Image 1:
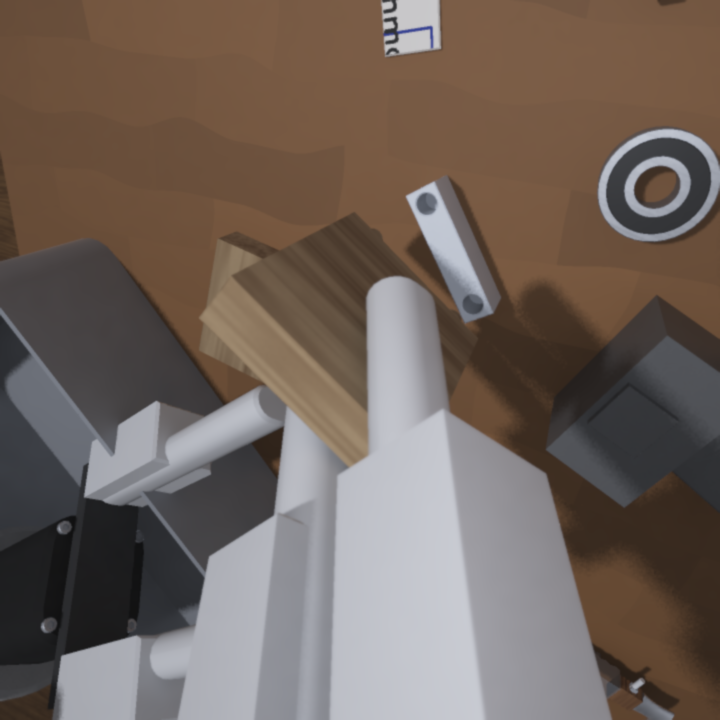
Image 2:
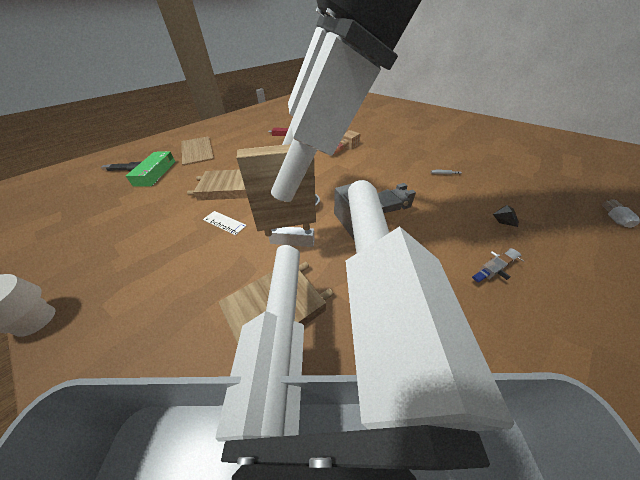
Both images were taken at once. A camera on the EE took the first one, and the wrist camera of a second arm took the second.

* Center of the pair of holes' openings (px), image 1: [449, 255]
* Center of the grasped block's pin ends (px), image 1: [412, 278]
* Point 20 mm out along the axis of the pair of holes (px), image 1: [434, 272]
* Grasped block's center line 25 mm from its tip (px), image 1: [389, 303]
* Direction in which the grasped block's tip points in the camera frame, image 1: [0.35, -0.40, 0.85]
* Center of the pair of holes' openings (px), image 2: [290, 230]
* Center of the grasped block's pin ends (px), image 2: [287, 231]
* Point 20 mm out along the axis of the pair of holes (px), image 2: [288, 215]
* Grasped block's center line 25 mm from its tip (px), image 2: [284, 210]
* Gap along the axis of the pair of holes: 9.1 mm
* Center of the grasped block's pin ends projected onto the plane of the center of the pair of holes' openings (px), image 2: [289, 238]
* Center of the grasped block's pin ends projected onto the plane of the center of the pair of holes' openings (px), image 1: [420, 271]
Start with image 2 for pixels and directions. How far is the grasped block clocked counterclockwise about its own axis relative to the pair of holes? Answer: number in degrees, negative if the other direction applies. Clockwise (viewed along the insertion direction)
19.8
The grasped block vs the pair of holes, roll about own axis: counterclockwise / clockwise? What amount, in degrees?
Counterclockwise, 19.8°
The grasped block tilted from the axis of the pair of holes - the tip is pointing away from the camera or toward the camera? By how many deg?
Toward, 0.4°
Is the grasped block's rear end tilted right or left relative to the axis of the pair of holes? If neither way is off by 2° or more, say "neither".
neither
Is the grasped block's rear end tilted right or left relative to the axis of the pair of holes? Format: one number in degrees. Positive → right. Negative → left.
0.8
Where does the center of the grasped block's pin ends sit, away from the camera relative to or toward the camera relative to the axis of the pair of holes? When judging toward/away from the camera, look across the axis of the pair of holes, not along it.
Toward
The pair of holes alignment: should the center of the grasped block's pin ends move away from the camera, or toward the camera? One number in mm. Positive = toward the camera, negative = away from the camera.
-10.8
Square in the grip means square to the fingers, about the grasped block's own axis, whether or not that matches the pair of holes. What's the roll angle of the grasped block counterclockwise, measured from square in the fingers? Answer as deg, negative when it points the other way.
4.4
